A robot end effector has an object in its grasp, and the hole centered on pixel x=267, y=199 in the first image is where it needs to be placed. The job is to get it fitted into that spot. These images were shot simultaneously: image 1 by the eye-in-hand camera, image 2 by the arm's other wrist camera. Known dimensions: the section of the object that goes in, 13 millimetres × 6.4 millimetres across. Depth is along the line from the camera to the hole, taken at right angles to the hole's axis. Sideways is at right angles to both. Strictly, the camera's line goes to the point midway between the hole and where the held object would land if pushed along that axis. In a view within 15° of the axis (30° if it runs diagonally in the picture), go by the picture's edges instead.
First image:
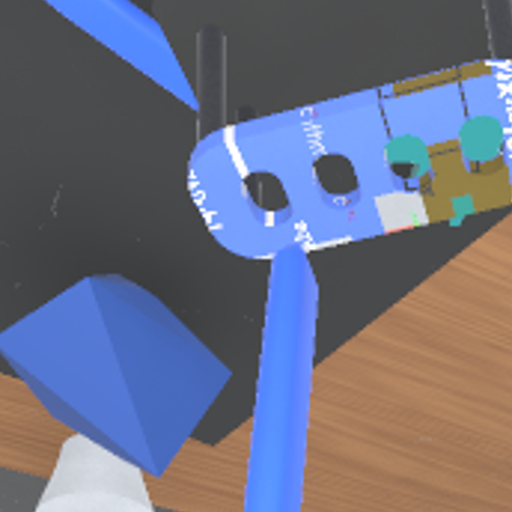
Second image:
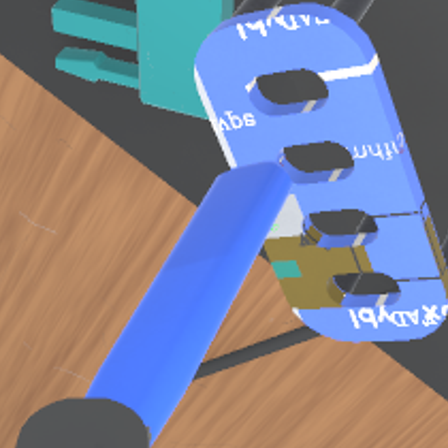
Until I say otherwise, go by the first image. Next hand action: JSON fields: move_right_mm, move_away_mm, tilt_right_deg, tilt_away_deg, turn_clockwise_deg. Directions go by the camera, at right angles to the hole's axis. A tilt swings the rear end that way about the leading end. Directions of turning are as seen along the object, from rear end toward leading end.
{"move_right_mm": -5.2, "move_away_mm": 0.8, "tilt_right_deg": 6, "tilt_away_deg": 6, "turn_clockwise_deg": 0}
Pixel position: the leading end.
(297, 259)
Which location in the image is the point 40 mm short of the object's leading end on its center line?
(279, 436)
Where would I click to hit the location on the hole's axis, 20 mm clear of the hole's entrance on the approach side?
(269, 284)
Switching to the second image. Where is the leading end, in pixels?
(259, 173)
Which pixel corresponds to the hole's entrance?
(287, 93)
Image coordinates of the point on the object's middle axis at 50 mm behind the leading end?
(151, 363)
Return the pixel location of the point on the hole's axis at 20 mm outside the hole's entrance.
(240, 162)
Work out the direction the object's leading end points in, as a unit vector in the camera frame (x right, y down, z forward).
[0.34, -0.62, 0.70]
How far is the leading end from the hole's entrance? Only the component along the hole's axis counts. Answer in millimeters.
15.2 mm
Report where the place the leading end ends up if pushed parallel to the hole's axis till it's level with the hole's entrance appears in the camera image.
(294, 121)
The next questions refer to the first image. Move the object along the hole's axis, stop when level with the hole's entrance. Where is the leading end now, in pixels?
(294, 195)
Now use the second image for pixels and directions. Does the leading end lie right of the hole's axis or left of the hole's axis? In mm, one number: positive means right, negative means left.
3.4
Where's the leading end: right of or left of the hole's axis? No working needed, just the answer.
Right
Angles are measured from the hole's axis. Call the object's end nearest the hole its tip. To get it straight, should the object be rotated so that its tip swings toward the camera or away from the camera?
Toward the camera
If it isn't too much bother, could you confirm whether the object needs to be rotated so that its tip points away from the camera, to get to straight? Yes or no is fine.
No
